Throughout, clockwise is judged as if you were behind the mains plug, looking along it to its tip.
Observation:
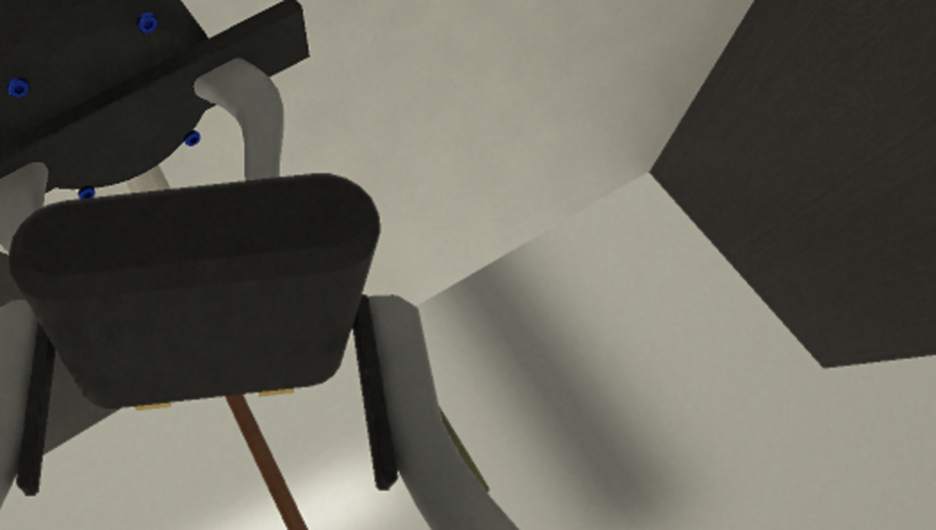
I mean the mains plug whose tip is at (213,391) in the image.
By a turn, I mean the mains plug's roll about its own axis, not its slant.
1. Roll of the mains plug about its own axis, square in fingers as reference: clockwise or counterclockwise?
counterclockwise
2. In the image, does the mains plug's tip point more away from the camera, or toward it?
away
